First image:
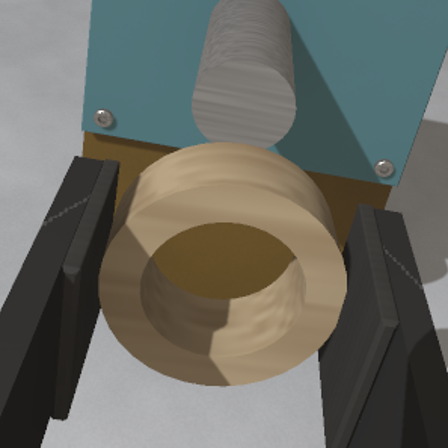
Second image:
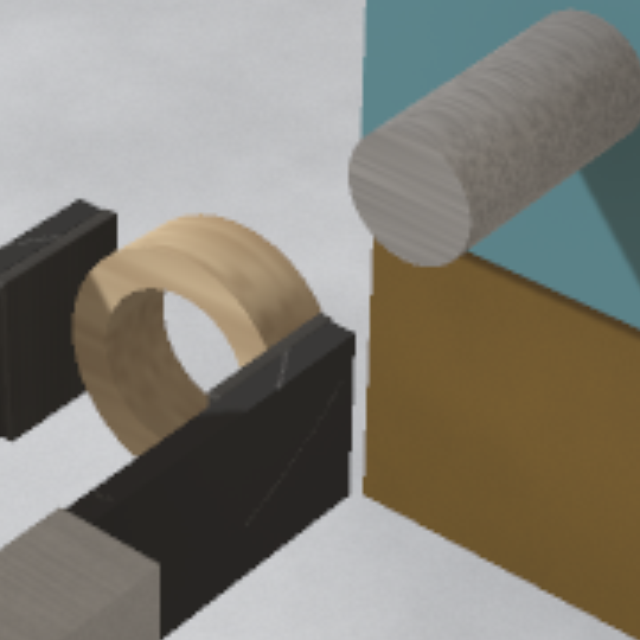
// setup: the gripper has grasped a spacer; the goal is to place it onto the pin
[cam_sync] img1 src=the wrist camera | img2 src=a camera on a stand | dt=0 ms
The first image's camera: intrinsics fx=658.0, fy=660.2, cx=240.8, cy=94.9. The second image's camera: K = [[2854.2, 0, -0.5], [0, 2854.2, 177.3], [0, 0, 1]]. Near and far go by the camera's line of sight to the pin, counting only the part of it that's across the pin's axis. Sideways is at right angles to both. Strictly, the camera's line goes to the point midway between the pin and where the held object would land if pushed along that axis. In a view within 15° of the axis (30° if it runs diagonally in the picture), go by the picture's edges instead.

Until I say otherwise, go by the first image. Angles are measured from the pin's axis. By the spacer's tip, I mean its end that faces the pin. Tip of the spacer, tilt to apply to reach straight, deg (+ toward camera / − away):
5°
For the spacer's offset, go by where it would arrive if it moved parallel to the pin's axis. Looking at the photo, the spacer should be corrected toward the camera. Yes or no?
Yes
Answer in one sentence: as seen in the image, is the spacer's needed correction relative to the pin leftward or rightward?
Its needed correction is rightward.
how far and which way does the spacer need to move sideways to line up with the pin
1.5 mm right
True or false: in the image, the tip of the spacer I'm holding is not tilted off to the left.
False
